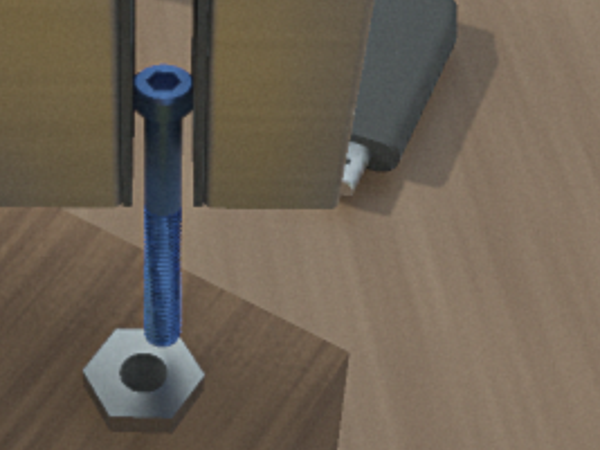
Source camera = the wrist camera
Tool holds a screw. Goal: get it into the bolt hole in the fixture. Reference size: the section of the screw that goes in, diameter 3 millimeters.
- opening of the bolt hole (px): (143, 372)
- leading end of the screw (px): (162, 335)
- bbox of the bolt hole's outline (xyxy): [119, 352, 167, 392]
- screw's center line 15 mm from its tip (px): (162, 198)
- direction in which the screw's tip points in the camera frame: [0.01, 0.80, 0.61]
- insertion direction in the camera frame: [0.01, 0.71, 0.70]
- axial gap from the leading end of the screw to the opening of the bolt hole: 0.0025 m
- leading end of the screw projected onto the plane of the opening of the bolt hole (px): (162, 353)
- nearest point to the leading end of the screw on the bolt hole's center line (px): (143, 354)

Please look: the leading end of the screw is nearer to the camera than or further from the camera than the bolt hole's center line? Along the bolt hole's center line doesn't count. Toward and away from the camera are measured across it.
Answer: further

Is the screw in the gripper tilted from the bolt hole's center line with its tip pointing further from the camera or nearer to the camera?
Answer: nearer

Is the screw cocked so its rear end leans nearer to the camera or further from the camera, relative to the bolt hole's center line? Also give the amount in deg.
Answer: 7° further
